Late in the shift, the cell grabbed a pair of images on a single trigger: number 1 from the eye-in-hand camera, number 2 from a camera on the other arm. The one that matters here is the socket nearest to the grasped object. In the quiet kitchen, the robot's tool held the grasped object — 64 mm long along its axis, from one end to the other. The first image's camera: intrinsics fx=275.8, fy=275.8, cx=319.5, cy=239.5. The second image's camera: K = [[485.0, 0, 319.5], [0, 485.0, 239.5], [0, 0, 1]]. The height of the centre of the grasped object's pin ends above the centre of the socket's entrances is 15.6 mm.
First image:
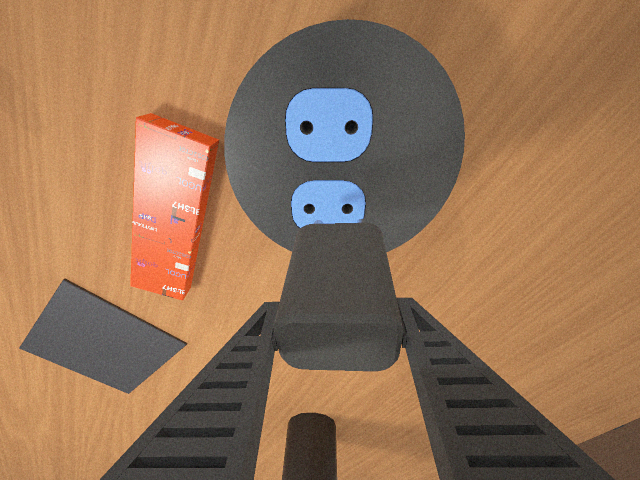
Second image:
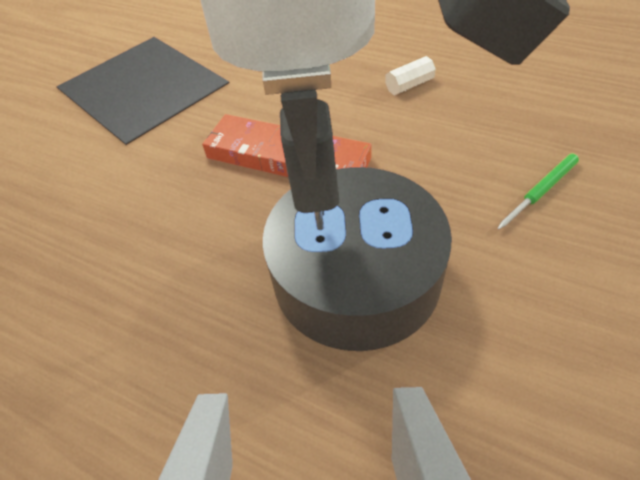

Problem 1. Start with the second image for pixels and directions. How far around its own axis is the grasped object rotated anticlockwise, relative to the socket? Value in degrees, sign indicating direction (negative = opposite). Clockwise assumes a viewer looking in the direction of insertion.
3
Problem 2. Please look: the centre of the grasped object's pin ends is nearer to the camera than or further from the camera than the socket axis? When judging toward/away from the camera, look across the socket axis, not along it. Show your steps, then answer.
The second image: tip at (319, 215), socket at (319, 226)
The first image: tip at (339, 222), socket at (328, 208)
Let g be the gap along the axis, d the offset away from the second image's camera, and s the offset to the right in the second image
s ≈ 0.3 mm
In the second image it looks 5.9 mm out along the axis: 0.63 g + 0.77 d = 5.9
In the first image it looks 5.1 mm across the axis (right is positive): -1.0 d - 0.05 s = 5.1
Solving: g = 15.6 mm, d = -5.1 mm
Final answer: nearer
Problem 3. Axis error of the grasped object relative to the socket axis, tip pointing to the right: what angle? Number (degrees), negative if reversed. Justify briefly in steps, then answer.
Tip at (319, 215)
20 mm back along its center line: (315, 189)
If it were straight, that would be at (316, 190)
The difference has a component of 1.2 px to the left
At about 1.93 px/mm, that's 1.2 / 1.93 = 0.6 mm
Its rear end leans asin(0.6 / 20) = 2° that way, so its tip points to the right
Final answer: 2
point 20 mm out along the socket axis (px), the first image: (328, 229)
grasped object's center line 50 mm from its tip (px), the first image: (338, 308)
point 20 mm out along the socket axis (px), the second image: (317, 203)
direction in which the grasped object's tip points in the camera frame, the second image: [0.10, 0.64, 0.76]
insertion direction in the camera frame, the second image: [0.07, 0.61, 0.79]
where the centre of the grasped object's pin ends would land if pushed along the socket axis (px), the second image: (321, 232)
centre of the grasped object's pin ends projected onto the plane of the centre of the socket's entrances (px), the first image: (338, 207)
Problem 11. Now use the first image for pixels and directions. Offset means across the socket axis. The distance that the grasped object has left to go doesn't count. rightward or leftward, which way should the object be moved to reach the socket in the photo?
leftward
